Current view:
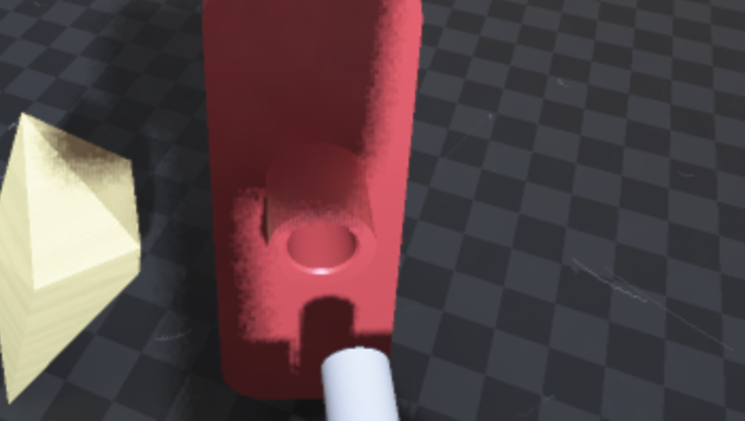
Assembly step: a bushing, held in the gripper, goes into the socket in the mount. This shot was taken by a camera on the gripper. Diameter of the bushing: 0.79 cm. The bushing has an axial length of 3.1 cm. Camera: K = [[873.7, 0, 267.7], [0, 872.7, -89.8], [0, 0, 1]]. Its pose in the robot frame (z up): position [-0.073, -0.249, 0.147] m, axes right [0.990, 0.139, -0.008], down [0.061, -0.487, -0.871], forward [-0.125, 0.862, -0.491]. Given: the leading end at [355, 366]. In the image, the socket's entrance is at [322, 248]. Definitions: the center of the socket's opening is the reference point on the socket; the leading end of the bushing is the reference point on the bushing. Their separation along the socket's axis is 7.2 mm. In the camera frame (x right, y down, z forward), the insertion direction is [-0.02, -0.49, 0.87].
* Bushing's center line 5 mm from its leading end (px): [361, 410]
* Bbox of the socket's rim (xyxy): [287, 224, 356, 272]
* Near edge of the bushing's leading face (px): [353, 348]
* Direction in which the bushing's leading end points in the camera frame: [-0.06, -0.56, 0.83]
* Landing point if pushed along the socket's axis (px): [349, 311]

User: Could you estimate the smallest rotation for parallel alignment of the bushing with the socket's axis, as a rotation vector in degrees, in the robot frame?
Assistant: [-5, -1, -2]

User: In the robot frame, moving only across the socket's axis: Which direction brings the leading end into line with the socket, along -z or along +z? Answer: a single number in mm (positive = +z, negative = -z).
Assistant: 11.6

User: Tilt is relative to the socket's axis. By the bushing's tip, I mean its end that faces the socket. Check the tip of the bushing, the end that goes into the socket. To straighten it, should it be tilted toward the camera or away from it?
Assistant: Away from it

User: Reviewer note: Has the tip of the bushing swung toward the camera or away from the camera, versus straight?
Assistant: The tip has swung 5° toward the camera.

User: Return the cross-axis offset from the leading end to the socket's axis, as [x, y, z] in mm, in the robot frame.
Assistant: [-3.6, -0.6, 11.6]

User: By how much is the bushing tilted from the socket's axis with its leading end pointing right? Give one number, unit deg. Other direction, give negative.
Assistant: -2

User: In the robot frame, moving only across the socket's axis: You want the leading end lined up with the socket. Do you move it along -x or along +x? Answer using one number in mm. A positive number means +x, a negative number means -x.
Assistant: -3.6

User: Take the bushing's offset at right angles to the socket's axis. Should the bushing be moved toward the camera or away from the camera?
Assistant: toward the camera

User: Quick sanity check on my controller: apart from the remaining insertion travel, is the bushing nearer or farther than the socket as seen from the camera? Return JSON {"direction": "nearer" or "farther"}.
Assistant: {"direction": "farther"}
